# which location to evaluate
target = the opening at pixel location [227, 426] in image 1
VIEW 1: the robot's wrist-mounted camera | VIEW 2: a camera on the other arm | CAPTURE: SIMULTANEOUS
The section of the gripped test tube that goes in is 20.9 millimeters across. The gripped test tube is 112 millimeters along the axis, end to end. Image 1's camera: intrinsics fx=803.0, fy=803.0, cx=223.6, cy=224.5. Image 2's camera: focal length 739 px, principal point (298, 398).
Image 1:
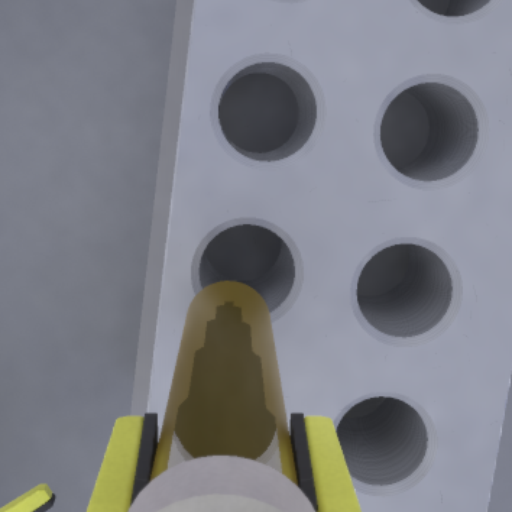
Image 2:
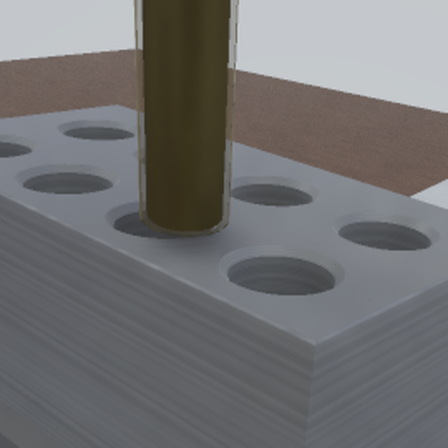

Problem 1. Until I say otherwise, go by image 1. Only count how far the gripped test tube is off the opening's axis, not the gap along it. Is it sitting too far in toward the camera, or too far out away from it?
Too far in toward the camera
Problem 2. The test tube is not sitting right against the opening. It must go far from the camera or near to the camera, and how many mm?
Far from the camera, by 28 mm.
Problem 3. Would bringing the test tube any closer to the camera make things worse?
Yes
